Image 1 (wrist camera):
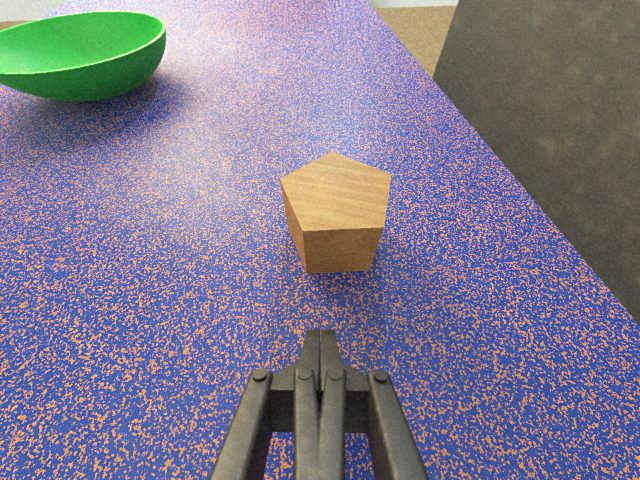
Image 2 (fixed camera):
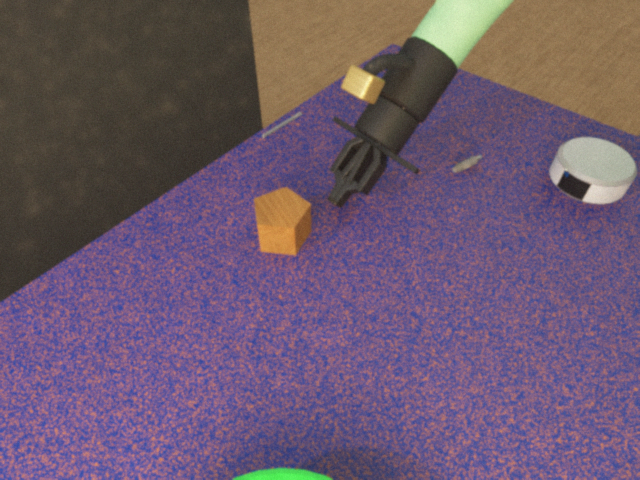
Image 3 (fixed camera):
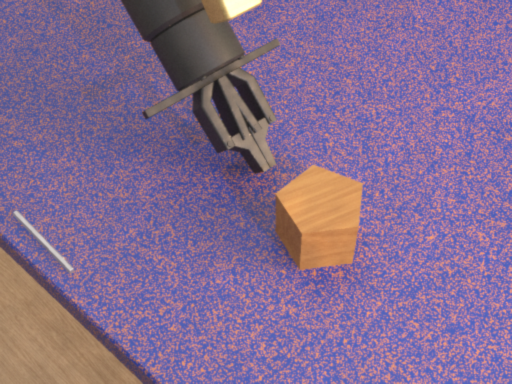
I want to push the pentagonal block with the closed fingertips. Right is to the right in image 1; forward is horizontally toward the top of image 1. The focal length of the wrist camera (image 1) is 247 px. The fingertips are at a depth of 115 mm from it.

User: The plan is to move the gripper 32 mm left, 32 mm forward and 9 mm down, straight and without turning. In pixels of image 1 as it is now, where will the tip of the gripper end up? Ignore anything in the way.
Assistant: (263, 289)

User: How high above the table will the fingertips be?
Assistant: 0 mm

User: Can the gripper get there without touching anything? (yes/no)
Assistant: no
